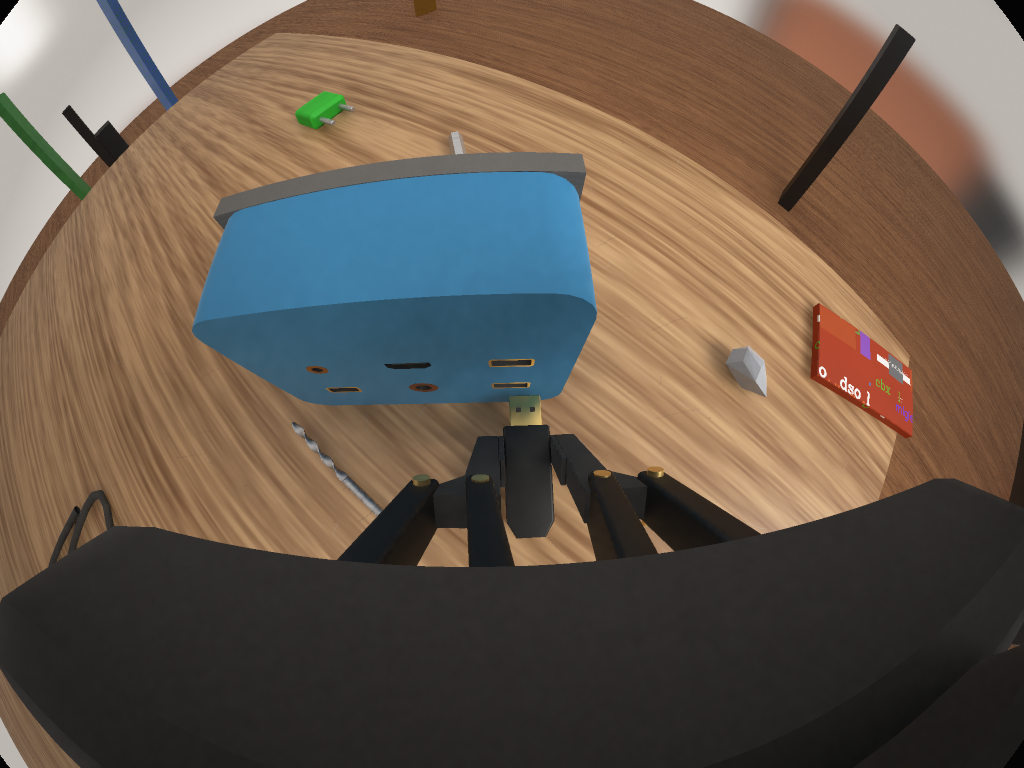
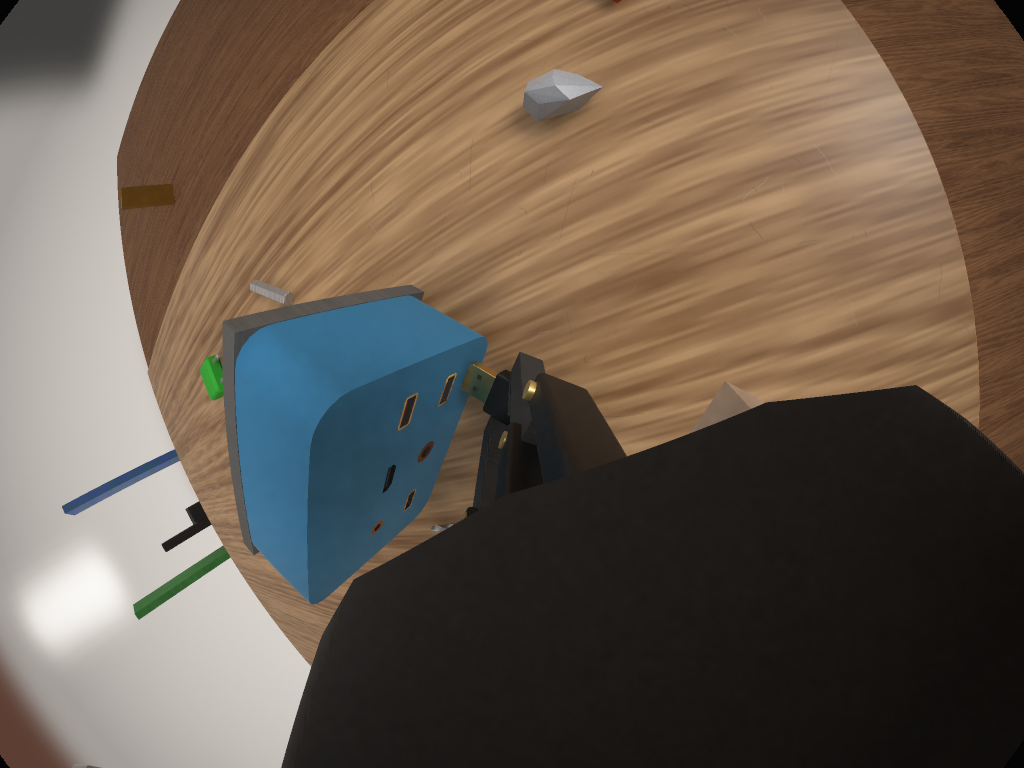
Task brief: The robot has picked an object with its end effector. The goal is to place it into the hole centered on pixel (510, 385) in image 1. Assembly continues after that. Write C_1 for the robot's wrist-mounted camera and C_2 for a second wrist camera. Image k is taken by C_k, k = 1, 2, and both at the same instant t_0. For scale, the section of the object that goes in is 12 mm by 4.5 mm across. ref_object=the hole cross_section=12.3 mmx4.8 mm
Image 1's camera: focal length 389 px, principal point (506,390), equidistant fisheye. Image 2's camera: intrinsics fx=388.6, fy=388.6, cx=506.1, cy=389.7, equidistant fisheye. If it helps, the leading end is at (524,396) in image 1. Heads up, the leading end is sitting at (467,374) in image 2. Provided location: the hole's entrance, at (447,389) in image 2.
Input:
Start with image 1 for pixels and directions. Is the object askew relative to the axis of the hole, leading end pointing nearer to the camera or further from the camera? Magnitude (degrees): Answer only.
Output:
0°
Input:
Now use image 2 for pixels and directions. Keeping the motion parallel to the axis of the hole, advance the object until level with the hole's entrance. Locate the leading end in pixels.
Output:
(463,371)
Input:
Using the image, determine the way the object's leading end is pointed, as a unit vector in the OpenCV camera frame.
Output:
[-0.84, -0.50, 0.24]
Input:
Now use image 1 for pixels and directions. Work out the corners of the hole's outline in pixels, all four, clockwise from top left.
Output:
(493,383), (527,383), (527,386), (494,387)
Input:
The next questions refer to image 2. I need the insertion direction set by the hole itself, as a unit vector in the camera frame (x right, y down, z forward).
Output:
[-0.83, -0.51, 0.23]
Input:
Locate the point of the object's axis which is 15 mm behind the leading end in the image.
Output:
(500,393)
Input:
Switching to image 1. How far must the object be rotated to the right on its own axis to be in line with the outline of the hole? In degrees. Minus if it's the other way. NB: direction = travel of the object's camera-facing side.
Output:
-1
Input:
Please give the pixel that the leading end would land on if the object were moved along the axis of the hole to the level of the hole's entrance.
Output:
(524,391)
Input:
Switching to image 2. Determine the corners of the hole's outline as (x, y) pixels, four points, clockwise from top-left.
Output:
(448,378), (455,374), (446,400), (439,404)
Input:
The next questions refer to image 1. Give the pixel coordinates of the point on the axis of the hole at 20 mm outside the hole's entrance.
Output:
(512,439)
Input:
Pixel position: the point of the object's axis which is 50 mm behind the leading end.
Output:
(530,527)
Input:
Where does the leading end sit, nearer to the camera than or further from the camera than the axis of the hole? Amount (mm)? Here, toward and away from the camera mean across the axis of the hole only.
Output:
Further, 9.3 mm
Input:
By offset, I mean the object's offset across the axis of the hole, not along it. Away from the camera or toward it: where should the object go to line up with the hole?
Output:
Toward it
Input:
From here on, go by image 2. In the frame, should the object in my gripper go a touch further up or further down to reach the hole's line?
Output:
down
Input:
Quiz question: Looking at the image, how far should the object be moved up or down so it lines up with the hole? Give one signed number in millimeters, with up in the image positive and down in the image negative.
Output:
-9.3 mm
